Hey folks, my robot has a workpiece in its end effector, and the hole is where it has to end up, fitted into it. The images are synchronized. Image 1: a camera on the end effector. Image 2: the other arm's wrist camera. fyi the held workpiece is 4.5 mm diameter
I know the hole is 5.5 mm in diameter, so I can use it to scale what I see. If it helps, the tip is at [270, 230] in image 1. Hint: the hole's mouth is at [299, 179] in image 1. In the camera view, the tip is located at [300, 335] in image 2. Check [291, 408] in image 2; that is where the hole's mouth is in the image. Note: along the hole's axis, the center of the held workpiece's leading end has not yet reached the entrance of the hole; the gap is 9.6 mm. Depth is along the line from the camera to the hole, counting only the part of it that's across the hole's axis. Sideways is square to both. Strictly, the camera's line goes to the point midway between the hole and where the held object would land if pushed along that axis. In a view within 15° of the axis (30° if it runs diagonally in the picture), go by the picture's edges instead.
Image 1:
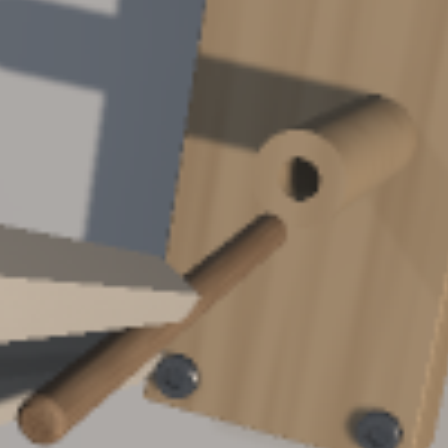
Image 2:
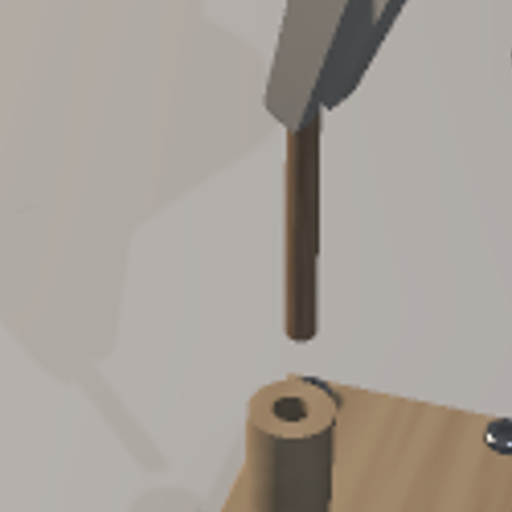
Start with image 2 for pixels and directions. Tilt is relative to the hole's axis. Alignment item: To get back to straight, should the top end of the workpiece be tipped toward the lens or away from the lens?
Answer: The top end should be tipped 3° toward the lens.
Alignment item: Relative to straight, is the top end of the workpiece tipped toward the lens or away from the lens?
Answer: The top end is tipped 3° away from the lens.
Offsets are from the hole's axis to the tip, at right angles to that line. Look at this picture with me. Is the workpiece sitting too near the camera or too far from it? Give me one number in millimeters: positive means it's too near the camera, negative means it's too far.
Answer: -5 mm
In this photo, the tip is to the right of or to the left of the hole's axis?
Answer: right
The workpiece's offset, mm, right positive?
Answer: 1 mm
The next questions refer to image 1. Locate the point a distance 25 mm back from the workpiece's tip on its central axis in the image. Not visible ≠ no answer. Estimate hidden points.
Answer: [200, 288]
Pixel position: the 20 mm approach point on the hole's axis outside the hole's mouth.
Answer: [244, 209]
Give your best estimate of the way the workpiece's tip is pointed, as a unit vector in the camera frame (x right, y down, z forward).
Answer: [0.24, -0.25, 0.94]
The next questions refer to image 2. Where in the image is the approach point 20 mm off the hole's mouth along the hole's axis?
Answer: [295, 295]
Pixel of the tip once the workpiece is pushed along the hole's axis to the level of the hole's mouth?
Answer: [298, 388]
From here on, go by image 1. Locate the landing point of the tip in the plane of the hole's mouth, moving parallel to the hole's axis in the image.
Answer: [295, 215]
